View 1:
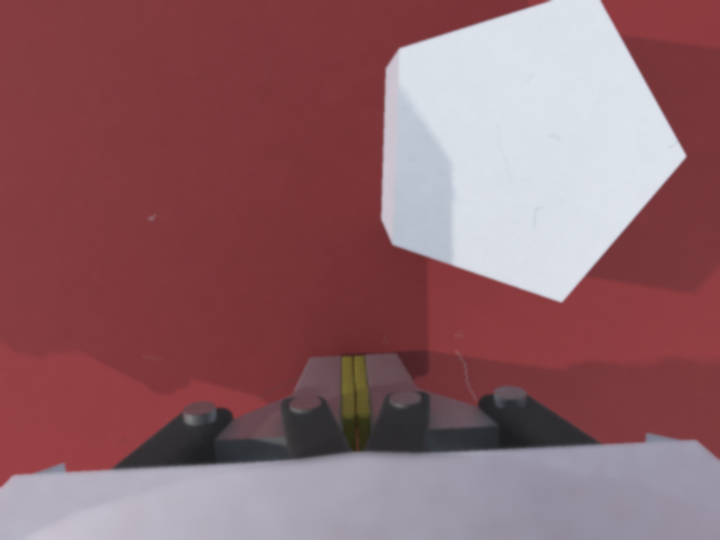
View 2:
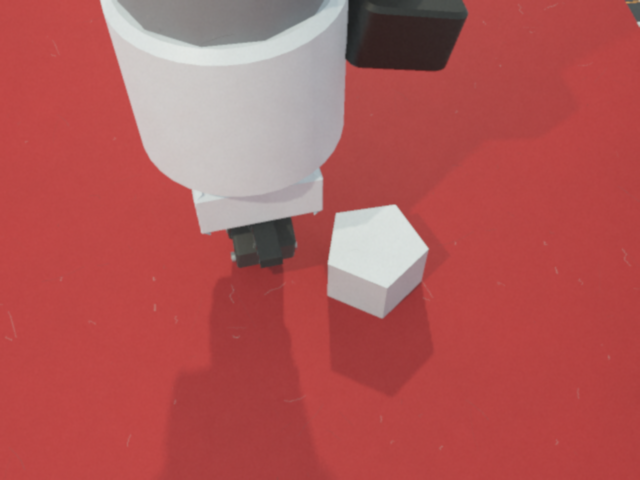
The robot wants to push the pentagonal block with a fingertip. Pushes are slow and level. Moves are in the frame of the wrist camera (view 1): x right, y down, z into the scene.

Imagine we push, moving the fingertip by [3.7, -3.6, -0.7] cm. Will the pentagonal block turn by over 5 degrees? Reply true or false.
true
